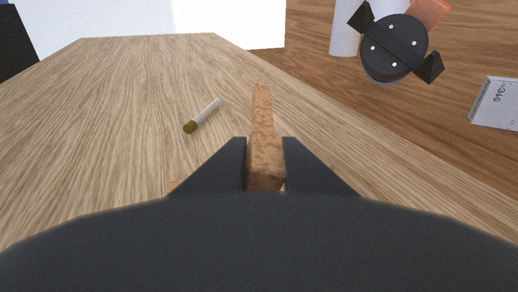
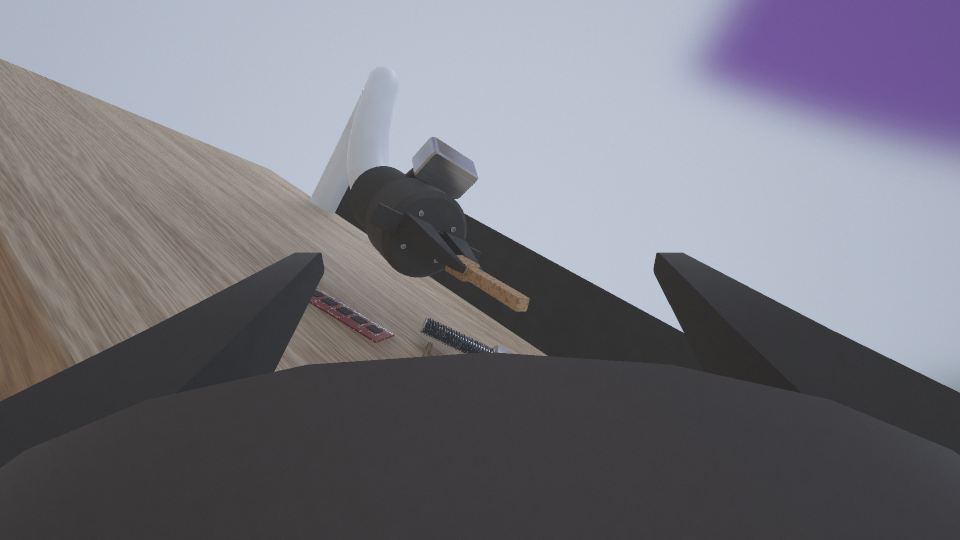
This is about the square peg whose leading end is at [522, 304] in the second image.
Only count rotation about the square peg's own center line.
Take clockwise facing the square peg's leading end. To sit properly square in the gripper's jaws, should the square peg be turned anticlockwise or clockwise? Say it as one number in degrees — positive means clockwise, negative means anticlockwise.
+18

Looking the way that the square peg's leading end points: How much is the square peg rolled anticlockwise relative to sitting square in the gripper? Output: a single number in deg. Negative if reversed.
-18

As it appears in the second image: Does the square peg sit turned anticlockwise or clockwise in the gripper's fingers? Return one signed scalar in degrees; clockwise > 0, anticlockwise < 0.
-18
